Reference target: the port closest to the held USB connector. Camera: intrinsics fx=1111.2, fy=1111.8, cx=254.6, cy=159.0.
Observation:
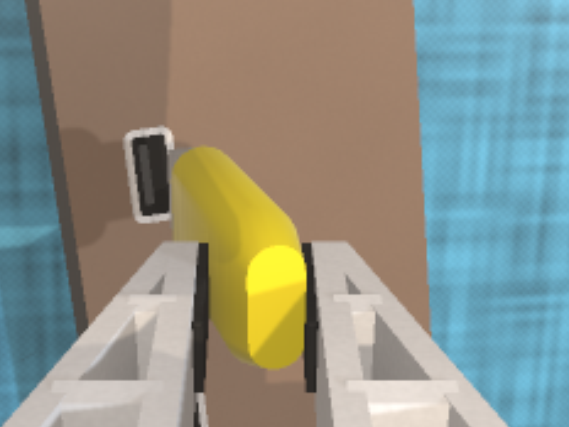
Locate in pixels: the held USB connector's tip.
(183, 187)
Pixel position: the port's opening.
(152, 175)
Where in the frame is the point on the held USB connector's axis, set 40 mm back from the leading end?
(261, 288)
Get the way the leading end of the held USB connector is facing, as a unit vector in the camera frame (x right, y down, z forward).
[-0.28, -0.26, 0.93]
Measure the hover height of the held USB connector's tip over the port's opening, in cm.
0.9 cm
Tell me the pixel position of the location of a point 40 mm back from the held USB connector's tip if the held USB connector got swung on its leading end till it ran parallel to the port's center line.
(227, 295)
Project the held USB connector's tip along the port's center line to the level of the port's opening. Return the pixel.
(176, 169)
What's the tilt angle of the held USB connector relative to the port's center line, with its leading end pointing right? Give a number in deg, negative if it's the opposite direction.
-6
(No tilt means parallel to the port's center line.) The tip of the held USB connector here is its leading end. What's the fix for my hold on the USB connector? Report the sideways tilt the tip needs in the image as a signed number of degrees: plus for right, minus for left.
6°
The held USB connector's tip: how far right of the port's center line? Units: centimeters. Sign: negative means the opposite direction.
+0.4
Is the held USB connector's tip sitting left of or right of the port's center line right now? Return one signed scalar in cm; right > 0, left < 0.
+0.4
